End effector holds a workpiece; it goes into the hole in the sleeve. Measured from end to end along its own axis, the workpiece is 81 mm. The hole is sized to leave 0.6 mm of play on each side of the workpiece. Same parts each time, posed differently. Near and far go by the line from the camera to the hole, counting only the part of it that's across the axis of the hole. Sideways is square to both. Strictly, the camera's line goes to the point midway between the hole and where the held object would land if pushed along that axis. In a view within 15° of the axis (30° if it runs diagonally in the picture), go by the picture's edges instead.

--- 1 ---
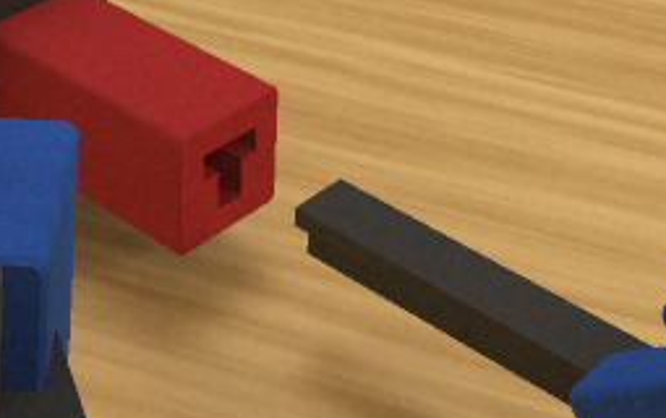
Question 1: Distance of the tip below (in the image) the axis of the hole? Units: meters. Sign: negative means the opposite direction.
0.000
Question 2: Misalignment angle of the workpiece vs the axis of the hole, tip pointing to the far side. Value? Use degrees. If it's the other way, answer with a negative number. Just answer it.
0
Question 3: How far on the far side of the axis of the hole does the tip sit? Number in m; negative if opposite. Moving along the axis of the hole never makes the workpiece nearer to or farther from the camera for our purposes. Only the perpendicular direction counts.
0.000
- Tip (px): (316, 220)
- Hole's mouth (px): (230, 171)

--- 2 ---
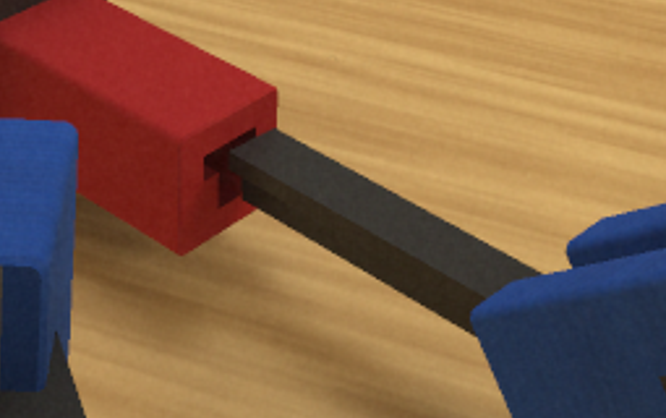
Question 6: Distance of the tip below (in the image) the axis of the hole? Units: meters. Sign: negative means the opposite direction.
-0.002
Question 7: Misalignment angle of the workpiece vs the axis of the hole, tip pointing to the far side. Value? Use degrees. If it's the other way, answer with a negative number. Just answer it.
+1
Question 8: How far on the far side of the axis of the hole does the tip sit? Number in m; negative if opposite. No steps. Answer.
+0.002
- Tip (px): (250, 167)
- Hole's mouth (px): (230, 171)

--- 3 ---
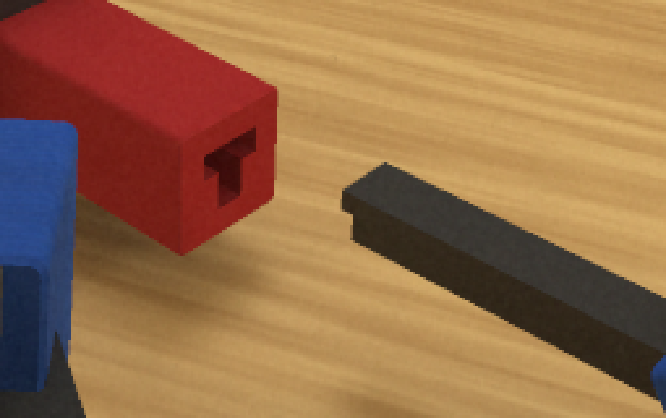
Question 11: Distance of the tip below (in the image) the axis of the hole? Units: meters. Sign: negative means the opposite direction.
-0.004
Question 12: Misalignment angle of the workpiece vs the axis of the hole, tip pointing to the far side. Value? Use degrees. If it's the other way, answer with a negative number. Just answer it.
-2
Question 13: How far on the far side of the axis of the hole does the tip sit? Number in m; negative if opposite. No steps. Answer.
-0.004
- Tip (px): (361, 205)
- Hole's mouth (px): (230, 171)

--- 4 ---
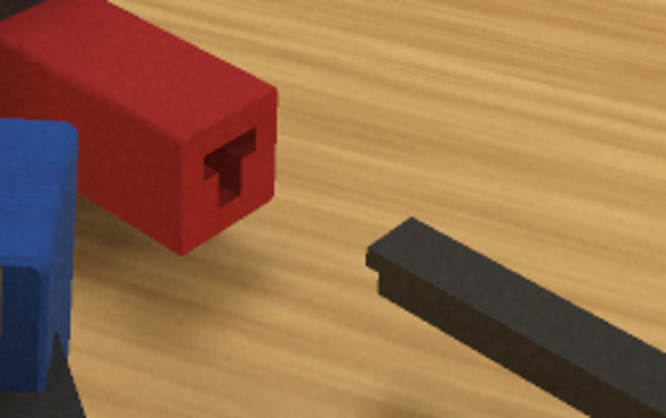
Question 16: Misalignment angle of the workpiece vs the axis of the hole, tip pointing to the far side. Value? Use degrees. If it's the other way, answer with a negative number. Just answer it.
0
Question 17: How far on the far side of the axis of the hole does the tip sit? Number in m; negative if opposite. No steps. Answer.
0.000
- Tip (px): (387, 260)
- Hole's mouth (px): (230, 171)

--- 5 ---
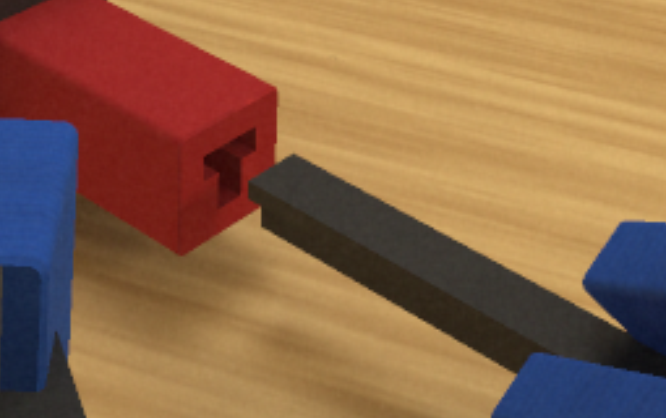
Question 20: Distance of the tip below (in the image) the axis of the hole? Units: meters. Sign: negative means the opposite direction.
0.000
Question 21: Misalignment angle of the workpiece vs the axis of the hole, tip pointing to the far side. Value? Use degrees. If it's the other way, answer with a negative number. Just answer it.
0
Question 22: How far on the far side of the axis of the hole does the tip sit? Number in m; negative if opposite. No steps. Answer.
0.000
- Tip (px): (270, 194)
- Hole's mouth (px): (230, 171)

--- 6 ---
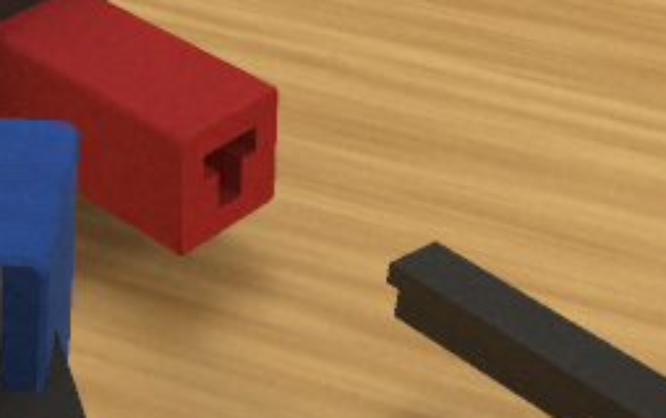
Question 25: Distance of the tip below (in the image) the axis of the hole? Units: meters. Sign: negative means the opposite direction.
+0.001
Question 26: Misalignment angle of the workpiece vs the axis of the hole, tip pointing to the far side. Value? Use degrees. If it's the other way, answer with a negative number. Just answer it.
+2
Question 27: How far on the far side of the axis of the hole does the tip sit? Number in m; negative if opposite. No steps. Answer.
+0.001
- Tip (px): (407, 281)
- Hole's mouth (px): (230, 171)
